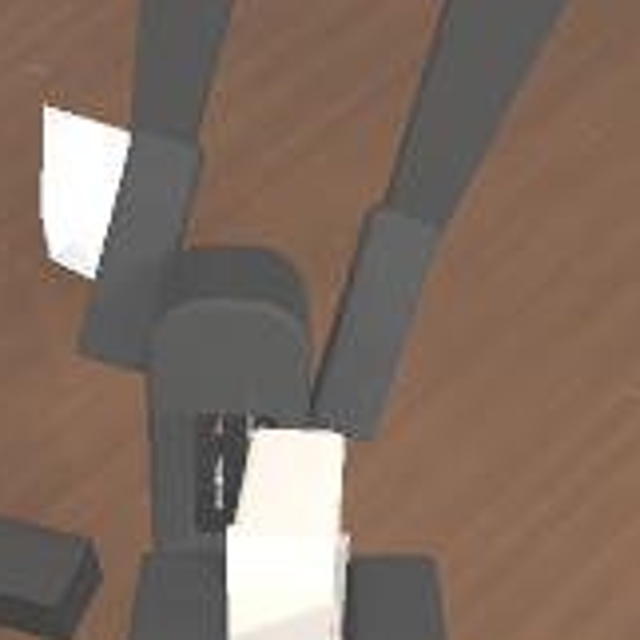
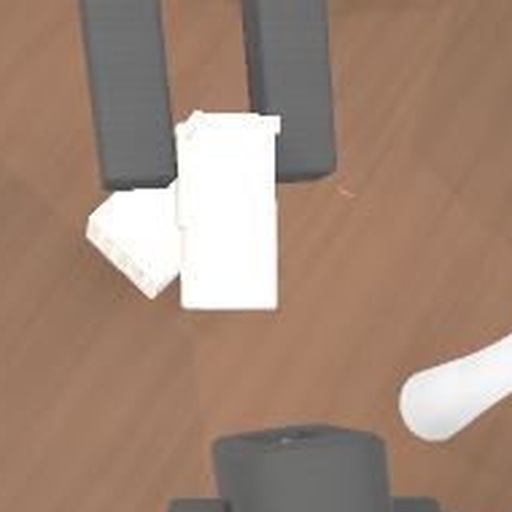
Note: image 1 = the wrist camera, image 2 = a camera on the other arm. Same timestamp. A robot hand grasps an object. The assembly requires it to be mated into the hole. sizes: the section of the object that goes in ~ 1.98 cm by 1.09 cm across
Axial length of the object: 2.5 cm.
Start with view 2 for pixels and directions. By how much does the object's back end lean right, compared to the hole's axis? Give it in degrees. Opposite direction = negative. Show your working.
Leading end at (227, 308)
20 mm back along its center line: (223, 163)
If it were straight, that would be at (207, 166)
The difference has a component of 16.1 px right
At about 6.95 px/mm, that's 16.1 / 6.95 = 2.3 mm
Its back end leans asin(2.3 / 20) = 7° that way, so its leading end points left
=> 7

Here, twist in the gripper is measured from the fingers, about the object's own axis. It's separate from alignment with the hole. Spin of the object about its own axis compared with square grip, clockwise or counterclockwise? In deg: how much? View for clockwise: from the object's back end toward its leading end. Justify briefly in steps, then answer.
Across its leading end, its midline runs from (190, 308) to (262, 307)
Square in the fingers, that would run from (190, 308) to (262, 307)
So it's rolled about 0°
=> 0°

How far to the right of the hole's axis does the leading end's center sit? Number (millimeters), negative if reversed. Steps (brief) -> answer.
Leading end at (227, 308), hole at (279, 436)
Gap along the axis ≈ 21.0 mm
Pushed straight in, it lands at (246, 448)
Its miss has a component of 34.3 px left
Scale that way ≈ 6.21 px/mm
Offset = 34.3 / 6.21 = 5.5 mm
=> -5.5

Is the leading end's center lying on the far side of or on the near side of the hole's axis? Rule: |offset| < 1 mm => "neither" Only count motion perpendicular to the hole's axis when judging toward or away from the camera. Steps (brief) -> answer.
View 2: leading end at (227, 308), hole at (279, 436)
View 1: leading end at (296, 500), hole at (234, 476)
Let g be the gap along the axis, d the offset away from view 2's camera, and s the offset to the right in view 2
s ≈ -5.5 mm
In view 2 it looks 19.8 mm out along the axis: 1.0 g + 0.09 d = 19.8
In view 1 it looks 2.8 mm out along the axis: 0.58 g + 0.8 d - 0.15 s = 2.8
Solving: g = 20.9 mm, d = -12.7 mm
=> Near side

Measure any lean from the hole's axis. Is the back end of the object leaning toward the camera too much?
Yes

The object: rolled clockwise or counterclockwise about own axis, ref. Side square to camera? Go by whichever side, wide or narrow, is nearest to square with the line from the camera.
Counterclockwise
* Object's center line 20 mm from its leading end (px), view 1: (282, 594)
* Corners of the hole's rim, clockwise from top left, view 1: (192, 413), (277, 415), (272, 534), (194, 532)
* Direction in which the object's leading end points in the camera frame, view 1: [0.10, -0.62, 0.78]
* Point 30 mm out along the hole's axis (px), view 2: (255, 250)
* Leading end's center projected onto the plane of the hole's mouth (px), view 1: (293, 406)

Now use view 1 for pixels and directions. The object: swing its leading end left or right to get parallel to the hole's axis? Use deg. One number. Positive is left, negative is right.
6

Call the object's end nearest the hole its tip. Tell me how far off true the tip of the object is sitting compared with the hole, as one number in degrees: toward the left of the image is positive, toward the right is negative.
-6°
